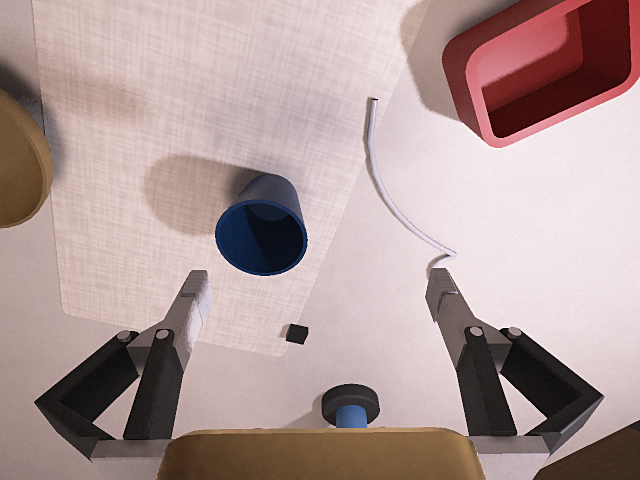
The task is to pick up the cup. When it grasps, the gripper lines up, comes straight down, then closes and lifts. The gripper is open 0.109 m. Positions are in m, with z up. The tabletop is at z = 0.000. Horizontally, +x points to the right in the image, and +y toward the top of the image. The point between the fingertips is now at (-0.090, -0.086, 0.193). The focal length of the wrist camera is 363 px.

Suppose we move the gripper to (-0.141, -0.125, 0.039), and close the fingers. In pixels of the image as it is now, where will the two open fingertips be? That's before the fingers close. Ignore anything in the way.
(202, 205) and (321, 204)

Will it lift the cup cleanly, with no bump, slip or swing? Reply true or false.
true

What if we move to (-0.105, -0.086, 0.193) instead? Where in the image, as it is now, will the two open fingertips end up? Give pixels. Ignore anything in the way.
(179, 284) and (396, 282)

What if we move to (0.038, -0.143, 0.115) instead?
(414, 272) and (555, 271)

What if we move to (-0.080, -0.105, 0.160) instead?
(244, 272) and (423, 270)

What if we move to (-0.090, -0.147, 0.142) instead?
(242, 302) and (395, 301)
